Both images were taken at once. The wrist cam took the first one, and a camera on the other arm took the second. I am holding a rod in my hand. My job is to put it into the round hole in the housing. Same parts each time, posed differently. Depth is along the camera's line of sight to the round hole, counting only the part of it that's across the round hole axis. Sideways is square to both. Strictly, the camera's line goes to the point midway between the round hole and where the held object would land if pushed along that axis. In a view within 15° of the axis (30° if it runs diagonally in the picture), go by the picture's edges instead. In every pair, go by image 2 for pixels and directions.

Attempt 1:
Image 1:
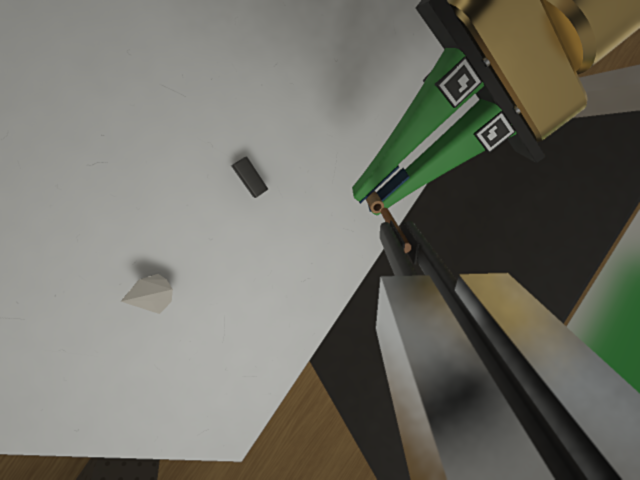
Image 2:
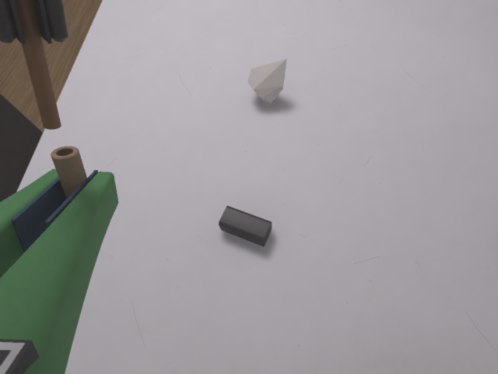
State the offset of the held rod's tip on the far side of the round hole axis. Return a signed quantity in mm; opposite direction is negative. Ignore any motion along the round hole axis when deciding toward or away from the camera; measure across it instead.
-2.9
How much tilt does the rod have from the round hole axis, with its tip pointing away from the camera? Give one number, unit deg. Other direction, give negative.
4
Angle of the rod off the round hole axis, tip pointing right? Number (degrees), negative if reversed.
-4
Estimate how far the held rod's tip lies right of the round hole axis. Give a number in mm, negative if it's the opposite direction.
-1.0
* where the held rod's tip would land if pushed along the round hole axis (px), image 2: [62, 155]
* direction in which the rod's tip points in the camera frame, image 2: [-0.17, 0.78, 0.60]
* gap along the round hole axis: 11.9 mm

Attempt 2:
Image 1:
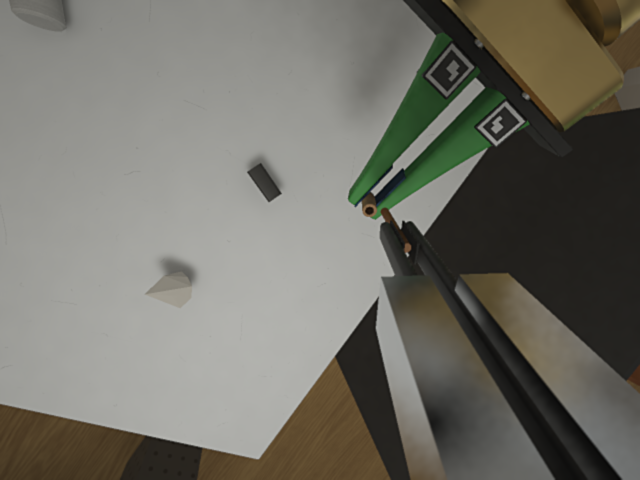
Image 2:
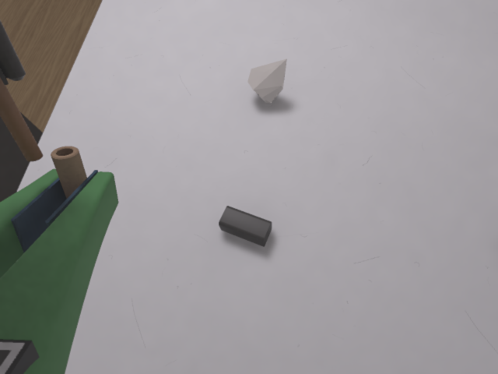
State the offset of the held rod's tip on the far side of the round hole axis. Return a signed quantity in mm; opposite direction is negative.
-0.4
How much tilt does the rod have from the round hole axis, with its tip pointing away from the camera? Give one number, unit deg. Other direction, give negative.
3
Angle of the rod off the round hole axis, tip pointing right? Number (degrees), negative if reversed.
6
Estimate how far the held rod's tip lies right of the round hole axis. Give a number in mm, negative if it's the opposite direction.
-9.4
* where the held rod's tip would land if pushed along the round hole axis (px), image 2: [35, 158]
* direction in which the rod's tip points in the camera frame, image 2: [-0.02, 0.74, 0.68]
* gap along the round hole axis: 0.6 mm

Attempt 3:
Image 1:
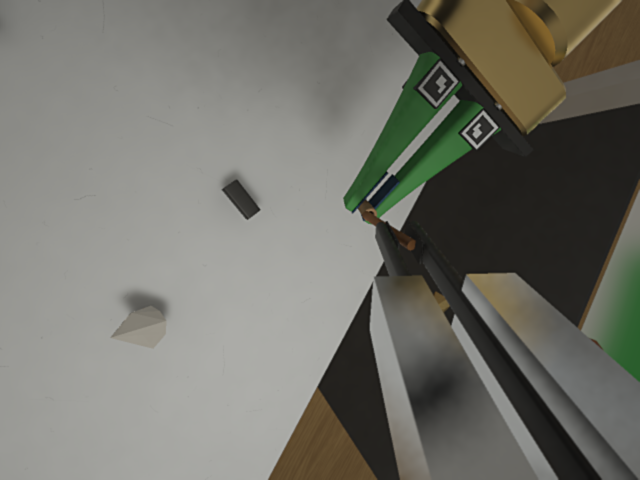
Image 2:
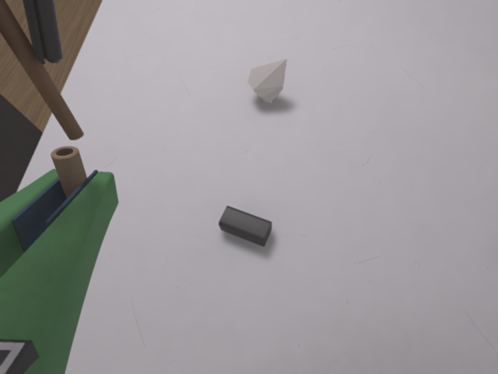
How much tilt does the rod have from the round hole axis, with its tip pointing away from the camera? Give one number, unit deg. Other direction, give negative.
3
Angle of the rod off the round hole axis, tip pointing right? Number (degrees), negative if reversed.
13
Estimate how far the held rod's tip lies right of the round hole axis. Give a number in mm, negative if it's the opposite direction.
5.2
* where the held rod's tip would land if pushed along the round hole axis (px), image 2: [81, 151]
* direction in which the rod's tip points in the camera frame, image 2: [0.09, 0.69, 0.72]
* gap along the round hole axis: 6.7 mm

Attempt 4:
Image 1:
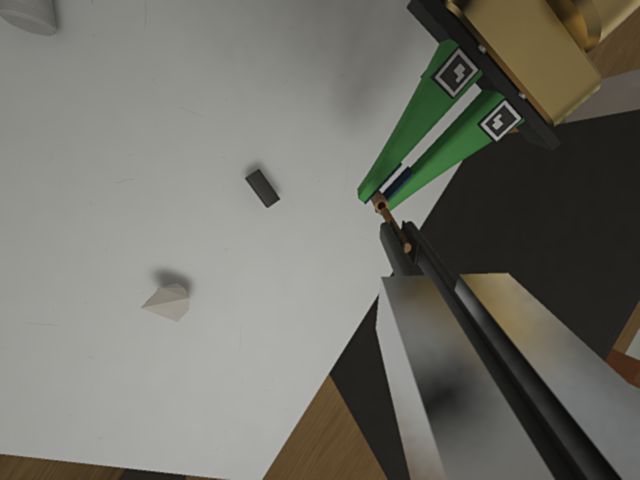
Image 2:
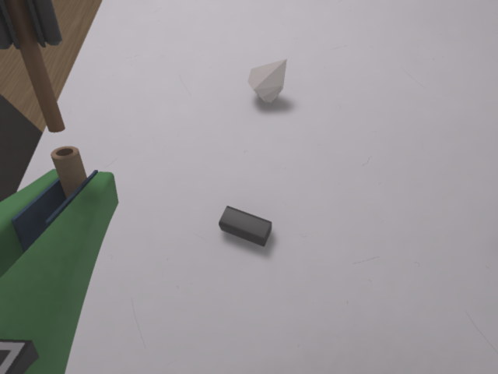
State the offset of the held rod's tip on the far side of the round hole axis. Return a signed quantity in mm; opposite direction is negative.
0.0
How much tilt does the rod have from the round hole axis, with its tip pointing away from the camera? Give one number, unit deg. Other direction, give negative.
0
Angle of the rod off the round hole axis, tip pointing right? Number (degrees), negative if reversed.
0
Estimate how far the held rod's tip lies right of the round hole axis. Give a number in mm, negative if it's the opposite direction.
0.0
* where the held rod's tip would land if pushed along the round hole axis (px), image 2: [64, 151]
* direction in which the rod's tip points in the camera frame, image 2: [-0.07, 0.80, 0.60]
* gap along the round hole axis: 9.2 mm

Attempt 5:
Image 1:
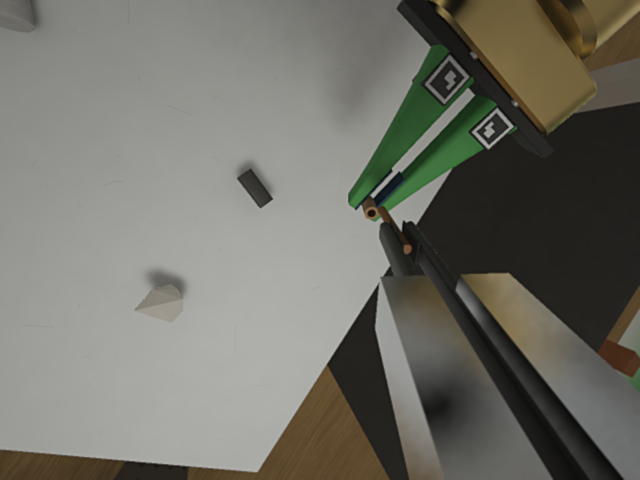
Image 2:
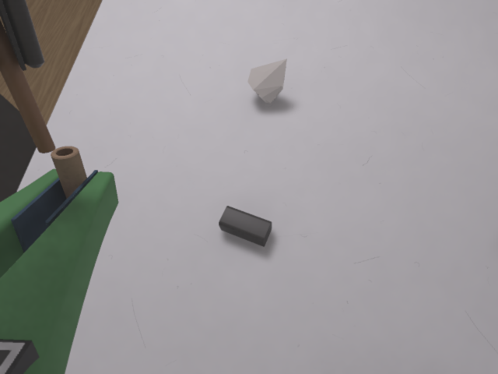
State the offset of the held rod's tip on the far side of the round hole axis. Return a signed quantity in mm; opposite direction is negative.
-5.1
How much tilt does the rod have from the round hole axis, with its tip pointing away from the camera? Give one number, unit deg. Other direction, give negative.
0
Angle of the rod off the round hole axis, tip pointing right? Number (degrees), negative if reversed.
3
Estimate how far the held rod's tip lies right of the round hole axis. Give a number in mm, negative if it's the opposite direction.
-4.9
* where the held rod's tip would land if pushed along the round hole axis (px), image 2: [51, 161]
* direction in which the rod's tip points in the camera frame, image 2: [-0.02, 0.78, 0.62]
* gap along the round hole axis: 4.9 mm

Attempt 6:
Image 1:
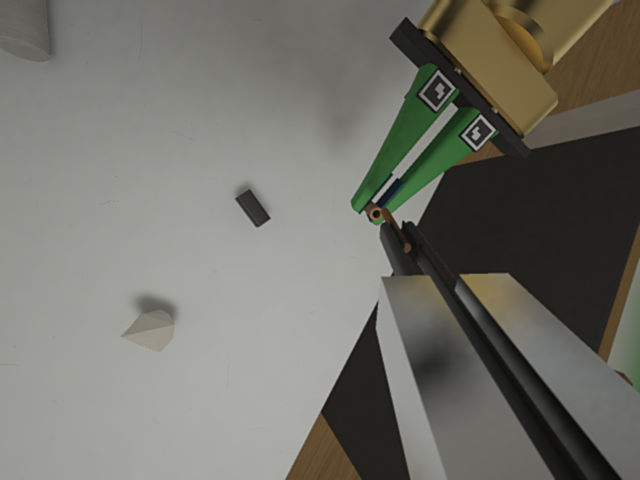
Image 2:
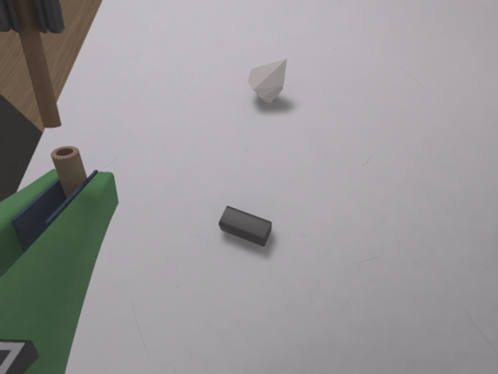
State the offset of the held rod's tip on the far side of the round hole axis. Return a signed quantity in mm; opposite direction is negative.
-5.4
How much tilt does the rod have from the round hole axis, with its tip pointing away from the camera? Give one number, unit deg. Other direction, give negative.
-7
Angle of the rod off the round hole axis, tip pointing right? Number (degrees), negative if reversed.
-4
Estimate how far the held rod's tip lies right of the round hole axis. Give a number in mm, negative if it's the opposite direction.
-0.9
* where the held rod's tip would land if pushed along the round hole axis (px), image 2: [64, 159]
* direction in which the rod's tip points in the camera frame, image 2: [-0.06, 0.88, 0.47]
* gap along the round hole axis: 13.1 mm
